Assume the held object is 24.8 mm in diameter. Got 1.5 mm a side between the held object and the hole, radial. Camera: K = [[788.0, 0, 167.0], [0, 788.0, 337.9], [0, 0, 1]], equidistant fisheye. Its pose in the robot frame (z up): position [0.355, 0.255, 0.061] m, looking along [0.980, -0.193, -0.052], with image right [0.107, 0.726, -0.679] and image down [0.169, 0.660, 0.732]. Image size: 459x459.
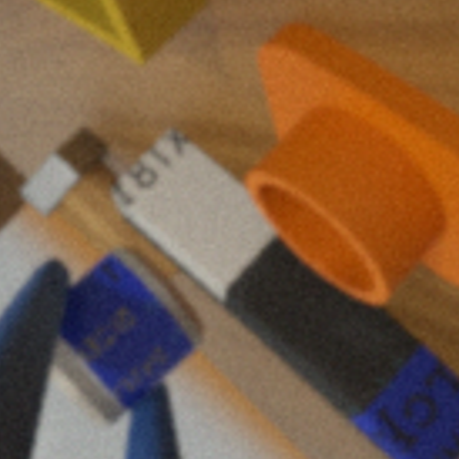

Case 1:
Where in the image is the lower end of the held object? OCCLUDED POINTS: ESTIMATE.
(166,288)

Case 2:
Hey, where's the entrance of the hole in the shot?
(315,239)

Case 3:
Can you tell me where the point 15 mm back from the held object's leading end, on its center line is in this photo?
(107,341)

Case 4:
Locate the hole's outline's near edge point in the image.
(333,225)

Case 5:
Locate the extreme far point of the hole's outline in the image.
(299,250)

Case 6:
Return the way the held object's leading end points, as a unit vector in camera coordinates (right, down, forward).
[0.74, -0.66, 0.10]

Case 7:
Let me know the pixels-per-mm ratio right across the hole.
5.6

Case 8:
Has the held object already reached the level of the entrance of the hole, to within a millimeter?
No

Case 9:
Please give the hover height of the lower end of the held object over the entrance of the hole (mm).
23

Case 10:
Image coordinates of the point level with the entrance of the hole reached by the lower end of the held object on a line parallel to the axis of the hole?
(248,201)

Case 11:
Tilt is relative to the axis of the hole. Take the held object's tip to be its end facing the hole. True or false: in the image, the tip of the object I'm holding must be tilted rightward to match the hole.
False

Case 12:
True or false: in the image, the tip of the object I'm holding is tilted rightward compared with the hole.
True

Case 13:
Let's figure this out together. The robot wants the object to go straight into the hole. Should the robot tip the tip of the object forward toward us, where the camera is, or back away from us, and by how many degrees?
Forward toward us, 3 degrees.

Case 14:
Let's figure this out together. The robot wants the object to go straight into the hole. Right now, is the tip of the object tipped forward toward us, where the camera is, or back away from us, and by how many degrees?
Back away from us, 3 degrees.

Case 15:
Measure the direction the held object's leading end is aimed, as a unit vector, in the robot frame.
[0.07, 0.08, -0.99]

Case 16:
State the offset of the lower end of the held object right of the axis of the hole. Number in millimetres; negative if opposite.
-14

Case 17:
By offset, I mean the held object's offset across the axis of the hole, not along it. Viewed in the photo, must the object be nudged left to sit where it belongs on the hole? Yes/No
No

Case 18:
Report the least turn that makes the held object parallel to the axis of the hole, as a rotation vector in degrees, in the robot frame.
[-5, 4, 0]

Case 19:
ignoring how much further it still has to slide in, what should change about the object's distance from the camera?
make it closer

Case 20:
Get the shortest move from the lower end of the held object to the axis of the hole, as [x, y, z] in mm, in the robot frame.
[-9.9, 16.0, 0.0]

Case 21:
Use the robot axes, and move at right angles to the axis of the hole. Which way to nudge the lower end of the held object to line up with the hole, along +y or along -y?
+y
